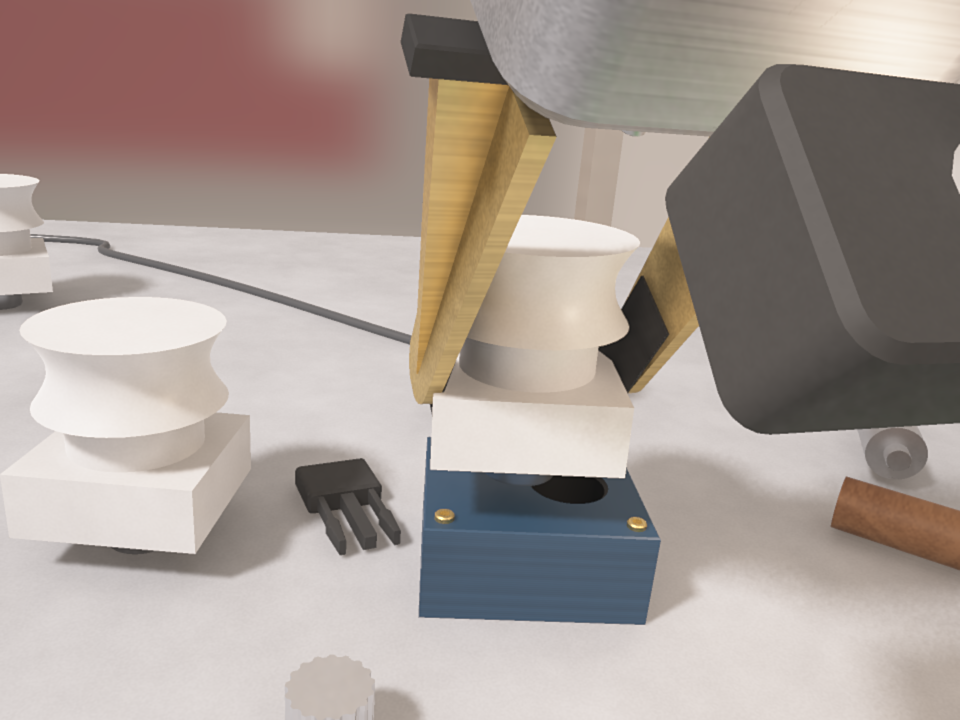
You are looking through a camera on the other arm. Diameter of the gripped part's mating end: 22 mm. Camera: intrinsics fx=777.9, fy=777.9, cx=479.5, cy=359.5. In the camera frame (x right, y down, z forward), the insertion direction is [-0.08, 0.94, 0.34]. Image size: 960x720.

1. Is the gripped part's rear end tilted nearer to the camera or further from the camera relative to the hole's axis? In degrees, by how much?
Nearer, 1°
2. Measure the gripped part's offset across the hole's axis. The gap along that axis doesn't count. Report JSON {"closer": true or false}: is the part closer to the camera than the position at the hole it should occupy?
{"closer": true}
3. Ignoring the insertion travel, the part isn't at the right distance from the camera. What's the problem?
It's too close to the camera.
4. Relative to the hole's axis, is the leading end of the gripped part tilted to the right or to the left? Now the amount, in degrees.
Right, 1°
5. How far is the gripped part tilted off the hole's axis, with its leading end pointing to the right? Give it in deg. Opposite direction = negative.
+1
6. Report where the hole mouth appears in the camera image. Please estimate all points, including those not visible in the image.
[568, 483]
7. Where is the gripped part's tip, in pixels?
[518, 468]
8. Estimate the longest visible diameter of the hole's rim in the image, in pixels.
74 px
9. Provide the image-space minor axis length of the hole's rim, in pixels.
35 px
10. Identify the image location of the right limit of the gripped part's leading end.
[554, 472]
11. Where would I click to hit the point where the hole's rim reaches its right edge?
[605, 488]
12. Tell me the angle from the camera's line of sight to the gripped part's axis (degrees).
62°
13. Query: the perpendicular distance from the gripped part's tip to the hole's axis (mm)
17.0 mm
